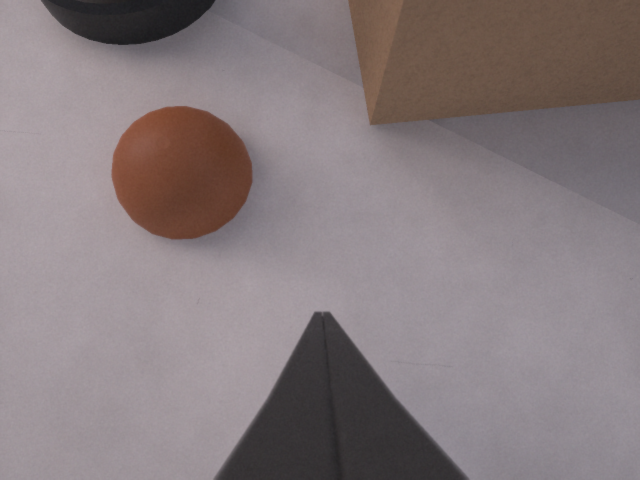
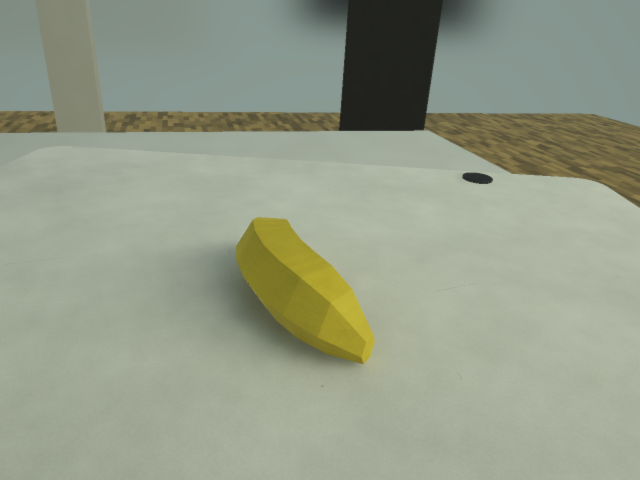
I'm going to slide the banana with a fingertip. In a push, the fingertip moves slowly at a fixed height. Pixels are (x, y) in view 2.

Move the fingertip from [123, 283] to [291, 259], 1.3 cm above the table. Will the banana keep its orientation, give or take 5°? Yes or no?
No
